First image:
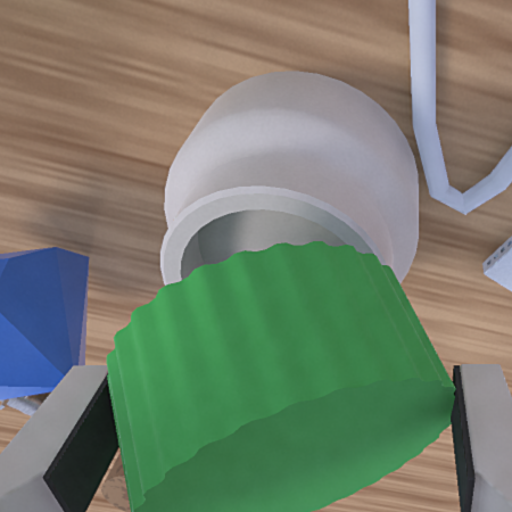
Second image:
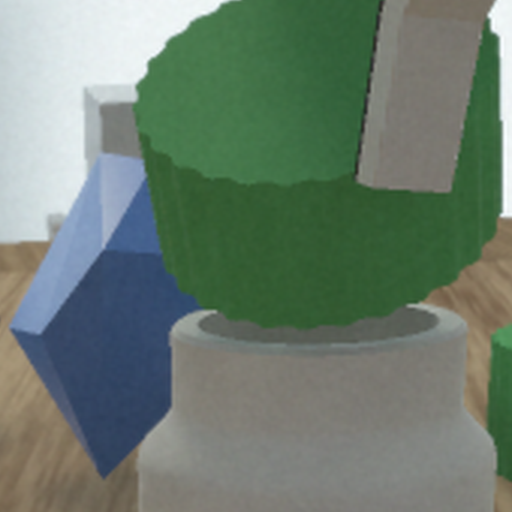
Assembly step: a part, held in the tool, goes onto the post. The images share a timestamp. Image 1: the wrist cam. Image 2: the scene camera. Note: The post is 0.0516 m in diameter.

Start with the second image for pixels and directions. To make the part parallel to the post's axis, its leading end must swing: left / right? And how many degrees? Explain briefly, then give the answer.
Leading end at [328, 217]
20 mm back along its center line: [317, 113]
If it were straight, that would be at [331, 91]
The difference has a component of 13.5 px left
At about 6.17 px/mm, that's 13.5 / 6.17 = 2.2 mm
Its rear end leans asin(2.2 / 20) = 6° that way, so its leading end points right
Final answer: 6° left
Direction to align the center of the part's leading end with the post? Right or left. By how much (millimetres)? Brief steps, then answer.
Leading end at [328, 217], post at [317, 321]
Gap along the axis ≈ 17.5 mm
Pushed straight on, it lands at [325, 322]
Its miss has a component of 8.2 px right
Scale that way ≈ 5.77 px/mm
Offset = 8.2 / 5.77 = 1.4 mm
Final answer: 1.4 mm left
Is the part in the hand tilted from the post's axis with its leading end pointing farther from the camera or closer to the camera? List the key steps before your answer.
If it were straight, the part would be seen about 83° from end-on
It's seen about 54° from end-on
Its rear end leans 83 - 54 = 29° closer to the camera, so its leading end points farther from the camera
Final answer: Farther
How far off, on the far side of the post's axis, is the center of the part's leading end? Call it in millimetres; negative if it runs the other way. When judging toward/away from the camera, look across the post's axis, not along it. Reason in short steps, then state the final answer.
The second image: leading end at [328, 217], post at [317, 321]
The first image: leading end at [267, 344], post at [276, 290]
Let g be the gap along the axis, d the offset away from the second image's camera, and s the offset to the right in the second image
s ≈ 1.4 mm
In the second image it looks 17.0 mm out along the axis: 0.98 g + 0.17 d = 17.0
In the first image it looks 1.3 mm across the axis (right is positive): -1.0 d - 0.05 s = 1.3
Solving: g = 17.6 mm, d = -1.4 mm
Final answer: -1.4
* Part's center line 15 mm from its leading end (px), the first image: [290, 409]
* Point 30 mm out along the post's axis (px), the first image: [246, 396]
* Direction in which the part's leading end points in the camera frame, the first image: [-0.39, -0.79, 0.48]
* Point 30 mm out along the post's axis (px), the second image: [321, 139]
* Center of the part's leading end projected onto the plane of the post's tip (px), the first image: [283, 287]
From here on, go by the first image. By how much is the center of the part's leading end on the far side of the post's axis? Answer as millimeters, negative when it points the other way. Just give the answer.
-1.5
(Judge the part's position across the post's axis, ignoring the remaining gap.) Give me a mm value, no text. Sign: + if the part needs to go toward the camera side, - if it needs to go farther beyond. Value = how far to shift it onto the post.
-1.5
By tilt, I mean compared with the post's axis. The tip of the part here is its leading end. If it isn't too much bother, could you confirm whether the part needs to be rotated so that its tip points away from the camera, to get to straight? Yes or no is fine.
Yes
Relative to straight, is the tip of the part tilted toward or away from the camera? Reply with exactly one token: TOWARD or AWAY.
TOWARD
